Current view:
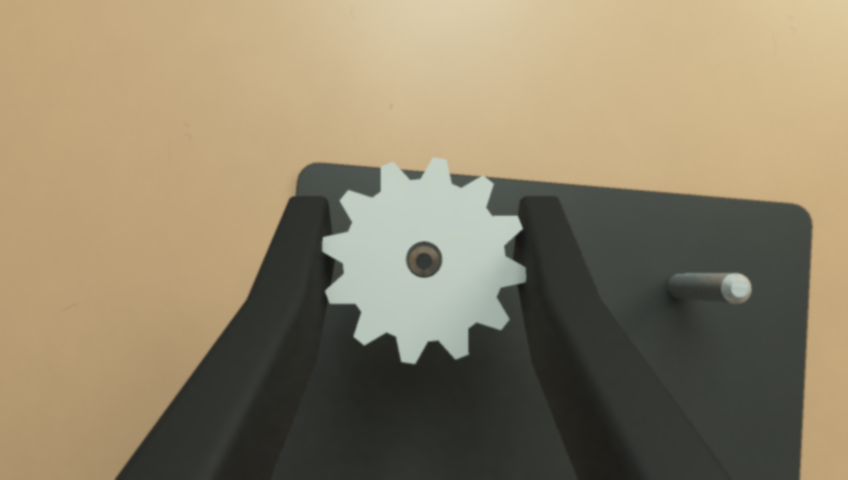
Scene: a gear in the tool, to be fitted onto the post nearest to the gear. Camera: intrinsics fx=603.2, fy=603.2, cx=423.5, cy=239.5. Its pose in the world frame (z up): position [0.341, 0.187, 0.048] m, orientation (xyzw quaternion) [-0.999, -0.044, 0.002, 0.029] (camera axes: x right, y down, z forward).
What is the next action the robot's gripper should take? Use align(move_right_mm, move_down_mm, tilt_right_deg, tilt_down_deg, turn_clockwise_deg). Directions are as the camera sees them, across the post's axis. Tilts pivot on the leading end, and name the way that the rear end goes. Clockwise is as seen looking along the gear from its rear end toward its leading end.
align(0.0, -0.1, 0, 0, 0)
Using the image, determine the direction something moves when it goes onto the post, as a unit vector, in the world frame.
[0.00, 0.00, -1.00]
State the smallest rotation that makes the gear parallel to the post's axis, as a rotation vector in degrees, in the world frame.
[0, 0, 0]
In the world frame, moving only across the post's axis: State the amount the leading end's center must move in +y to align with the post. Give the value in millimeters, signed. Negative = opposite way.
+0.1
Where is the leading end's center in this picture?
[424, 261]
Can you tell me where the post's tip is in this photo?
[424, 261]
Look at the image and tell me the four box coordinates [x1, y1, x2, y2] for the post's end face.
[415, 252, 432, 269]
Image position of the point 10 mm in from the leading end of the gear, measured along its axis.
[424, 259]
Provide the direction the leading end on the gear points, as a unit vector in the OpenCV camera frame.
[0.00, 0.06, 1.00]
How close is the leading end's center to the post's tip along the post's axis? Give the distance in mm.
Can't tell exactly when looking along the axis: roughly 0 to 15 mm. A side view would settle it.
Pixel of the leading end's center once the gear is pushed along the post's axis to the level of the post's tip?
[424, 261]
